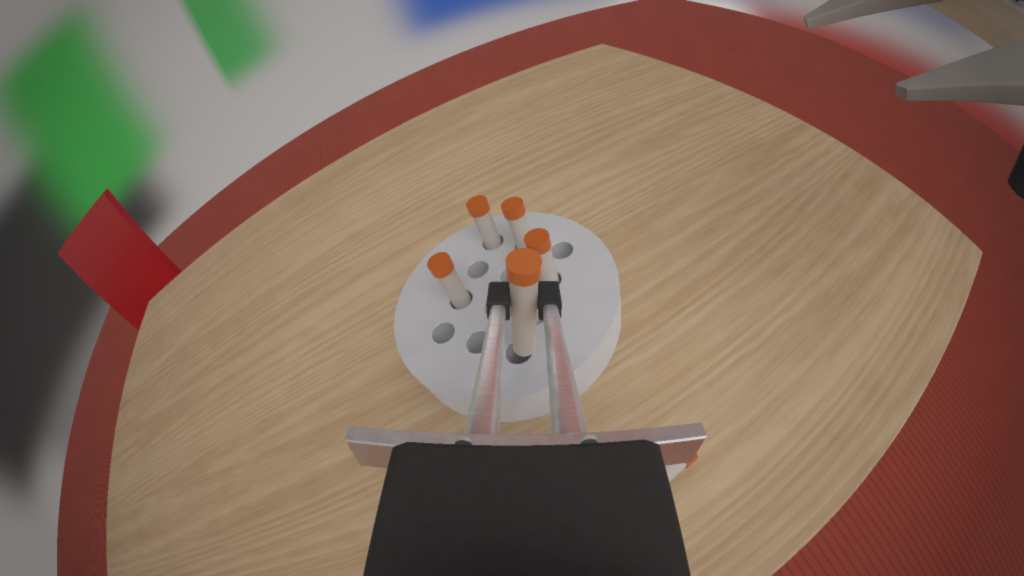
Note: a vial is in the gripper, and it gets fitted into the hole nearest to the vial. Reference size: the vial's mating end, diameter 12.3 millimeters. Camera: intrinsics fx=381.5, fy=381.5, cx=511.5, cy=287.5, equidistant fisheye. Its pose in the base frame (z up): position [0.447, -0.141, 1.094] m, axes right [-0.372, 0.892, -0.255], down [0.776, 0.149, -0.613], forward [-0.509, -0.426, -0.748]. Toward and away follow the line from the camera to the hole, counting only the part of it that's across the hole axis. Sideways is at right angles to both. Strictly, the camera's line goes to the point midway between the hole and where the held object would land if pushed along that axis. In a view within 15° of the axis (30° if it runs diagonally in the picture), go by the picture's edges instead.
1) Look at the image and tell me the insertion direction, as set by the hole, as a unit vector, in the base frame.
[0.00, 0.00, -1.00]
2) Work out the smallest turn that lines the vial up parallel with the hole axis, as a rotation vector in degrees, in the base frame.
[12, 5, 0]
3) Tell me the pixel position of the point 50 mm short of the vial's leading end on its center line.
(523, 289)
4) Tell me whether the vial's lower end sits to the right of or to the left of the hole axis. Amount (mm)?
right, 3.8 mm
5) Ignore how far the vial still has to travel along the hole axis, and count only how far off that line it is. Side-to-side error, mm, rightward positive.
3.8 mm
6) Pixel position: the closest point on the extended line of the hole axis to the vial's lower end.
(515, 344)
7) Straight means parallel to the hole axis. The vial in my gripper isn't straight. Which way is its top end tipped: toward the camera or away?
Toward the camera.
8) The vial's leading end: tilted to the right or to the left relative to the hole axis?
left
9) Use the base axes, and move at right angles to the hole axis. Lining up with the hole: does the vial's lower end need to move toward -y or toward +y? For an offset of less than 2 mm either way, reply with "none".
-y
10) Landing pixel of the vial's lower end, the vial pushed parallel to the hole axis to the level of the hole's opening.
(527, 354)
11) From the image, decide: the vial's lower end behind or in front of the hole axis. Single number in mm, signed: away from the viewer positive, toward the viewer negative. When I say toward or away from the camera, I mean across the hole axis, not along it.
-4.3
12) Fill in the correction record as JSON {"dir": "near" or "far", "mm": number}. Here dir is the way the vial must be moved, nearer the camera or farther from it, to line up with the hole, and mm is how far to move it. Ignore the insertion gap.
{"dir": "far", "mm": 4.3}
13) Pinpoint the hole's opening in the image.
(518, 351)
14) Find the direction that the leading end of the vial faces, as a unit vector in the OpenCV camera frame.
[0.03, 0.63, 0.78]
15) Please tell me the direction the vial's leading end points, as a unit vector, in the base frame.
[0.09, -0.21, -0.97]
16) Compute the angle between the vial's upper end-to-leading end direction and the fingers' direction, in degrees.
73°
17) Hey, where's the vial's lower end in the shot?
(524, 347)
